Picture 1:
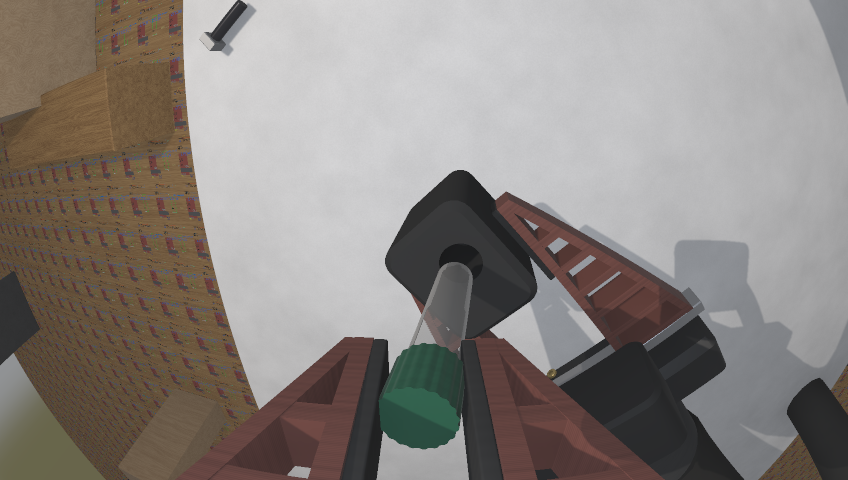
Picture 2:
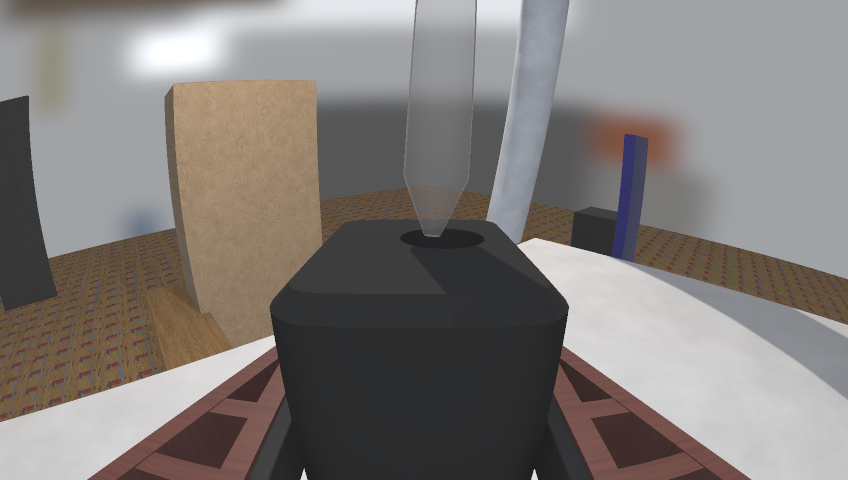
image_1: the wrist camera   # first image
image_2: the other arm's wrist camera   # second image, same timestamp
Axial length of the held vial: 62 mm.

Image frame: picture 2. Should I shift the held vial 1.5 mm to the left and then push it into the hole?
No. That move goes the wrong way. Swing the held vial's tail end 3 deg to the left and 7 deg toward the viewer, pivoting on its tip. Shift the held vial 1.5 mm to the right. Then slide it straight in.
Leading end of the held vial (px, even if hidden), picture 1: (457, 268)
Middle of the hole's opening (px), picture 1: (460, 263)
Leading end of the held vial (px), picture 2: (432, 235)
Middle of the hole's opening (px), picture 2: (442, 237)
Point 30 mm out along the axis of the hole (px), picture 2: (443, 33)
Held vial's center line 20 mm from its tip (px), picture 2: (440, 100)
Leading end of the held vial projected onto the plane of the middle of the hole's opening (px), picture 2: (432, 238)
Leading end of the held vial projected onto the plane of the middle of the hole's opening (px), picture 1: (457, 267)
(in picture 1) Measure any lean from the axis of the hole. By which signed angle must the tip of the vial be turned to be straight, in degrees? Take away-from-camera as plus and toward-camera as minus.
-7°
